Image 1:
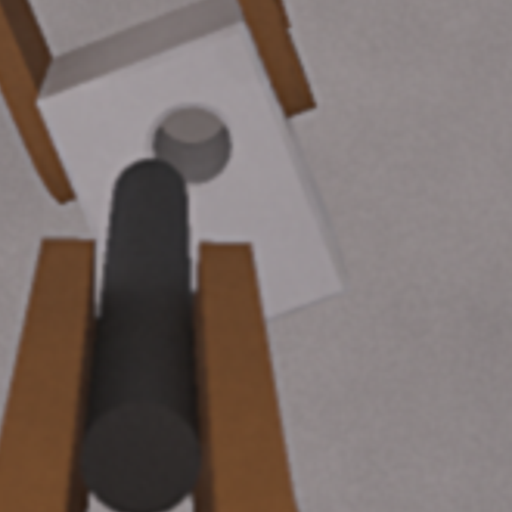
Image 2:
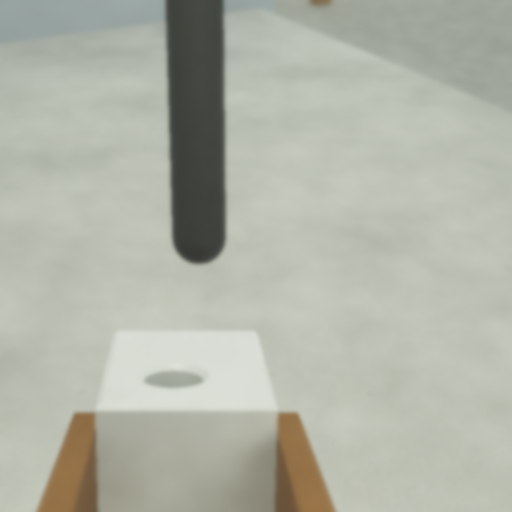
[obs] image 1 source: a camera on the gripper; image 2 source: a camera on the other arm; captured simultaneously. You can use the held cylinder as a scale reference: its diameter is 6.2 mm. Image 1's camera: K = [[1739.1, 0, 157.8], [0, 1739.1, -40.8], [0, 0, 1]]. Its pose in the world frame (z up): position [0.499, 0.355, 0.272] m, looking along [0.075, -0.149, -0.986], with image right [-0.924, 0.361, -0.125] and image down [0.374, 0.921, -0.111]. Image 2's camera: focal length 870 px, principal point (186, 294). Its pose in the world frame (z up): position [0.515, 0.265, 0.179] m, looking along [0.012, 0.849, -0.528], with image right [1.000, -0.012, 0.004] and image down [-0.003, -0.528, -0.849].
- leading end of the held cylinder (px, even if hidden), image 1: (150, 187)
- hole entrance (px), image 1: (192, 148)
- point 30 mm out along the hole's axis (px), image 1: (193, 256)
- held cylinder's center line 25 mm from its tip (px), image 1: (147, 280)
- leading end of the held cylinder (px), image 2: (199, 263)
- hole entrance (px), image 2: (173, 375)
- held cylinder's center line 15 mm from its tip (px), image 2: (197, 129)
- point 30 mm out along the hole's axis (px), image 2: (172, 120)
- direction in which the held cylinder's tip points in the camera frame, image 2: [0.02, 0.96, 0.29]
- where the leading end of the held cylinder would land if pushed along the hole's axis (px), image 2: (199, 380)
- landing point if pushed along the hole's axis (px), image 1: (153, 142)
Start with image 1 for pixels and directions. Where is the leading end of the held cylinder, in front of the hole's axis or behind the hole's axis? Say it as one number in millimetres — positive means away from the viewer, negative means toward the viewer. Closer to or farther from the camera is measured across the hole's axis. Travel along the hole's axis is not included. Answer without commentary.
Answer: -0.5
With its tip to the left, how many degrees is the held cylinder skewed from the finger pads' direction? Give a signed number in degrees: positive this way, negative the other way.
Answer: 0
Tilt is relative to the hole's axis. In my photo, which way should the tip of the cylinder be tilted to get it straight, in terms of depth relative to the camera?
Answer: Toward the camera
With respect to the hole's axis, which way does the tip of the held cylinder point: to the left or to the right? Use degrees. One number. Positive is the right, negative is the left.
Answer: -1
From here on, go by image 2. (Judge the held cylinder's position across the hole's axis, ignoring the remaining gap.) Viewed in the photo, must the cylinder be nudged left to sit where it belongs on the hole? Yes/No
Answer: Yes
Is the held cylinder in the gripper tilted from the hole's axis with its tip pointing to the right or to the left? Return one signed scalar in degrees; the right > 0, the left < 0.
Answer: 1
